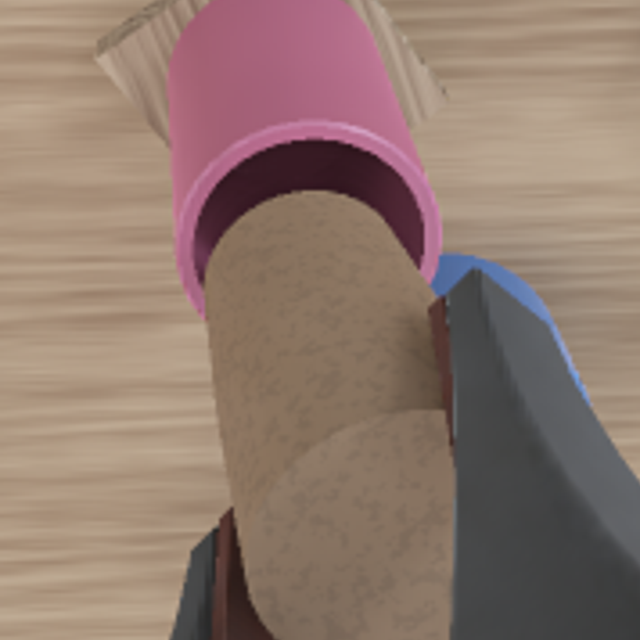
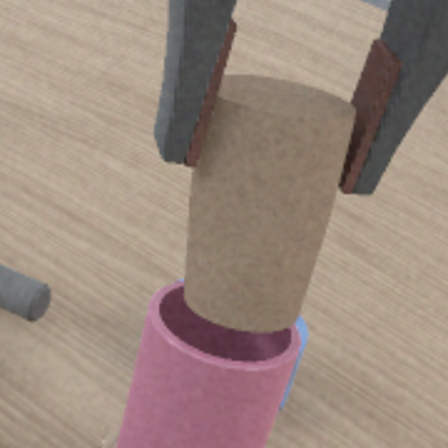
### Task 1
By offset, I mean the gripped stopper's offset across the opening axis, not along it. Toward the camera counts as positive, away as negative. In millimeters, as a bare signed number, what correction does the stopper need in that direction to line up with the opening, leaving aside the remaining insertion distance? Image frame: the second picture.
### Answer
1.3

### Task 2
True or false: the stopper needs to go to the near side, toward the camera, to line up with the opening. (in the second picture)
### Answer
True

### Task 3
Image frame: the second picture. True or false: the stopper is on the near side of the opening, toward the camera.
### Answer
False

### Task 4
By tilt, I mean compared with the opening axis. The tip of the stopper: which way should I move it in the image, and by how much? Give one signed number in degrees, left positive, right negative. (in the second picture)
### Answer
4°

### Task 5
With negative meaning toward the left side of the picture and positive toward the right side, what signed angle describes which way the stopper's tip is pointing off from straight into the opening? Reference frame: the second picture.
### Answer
+4°

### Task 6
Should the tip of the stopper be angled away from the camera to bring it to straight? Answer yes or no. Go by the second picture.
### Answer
yes

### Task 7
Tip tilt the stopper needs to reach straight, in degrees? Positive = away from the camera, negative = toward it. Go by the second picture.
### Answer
+5°

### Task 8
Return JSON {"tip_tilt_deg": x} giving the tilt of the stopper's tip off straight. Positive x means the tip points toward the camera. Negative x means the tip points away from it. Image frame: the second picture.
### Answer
{"tip_tilt_deg": 5}

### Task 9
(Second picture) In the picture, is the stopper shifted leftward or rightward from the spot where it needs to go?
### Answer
It's shifted rightward.

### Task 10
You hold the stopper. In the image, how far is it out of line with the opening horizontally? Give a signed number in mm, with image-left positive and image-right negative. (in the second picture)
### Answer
-1.7 mm
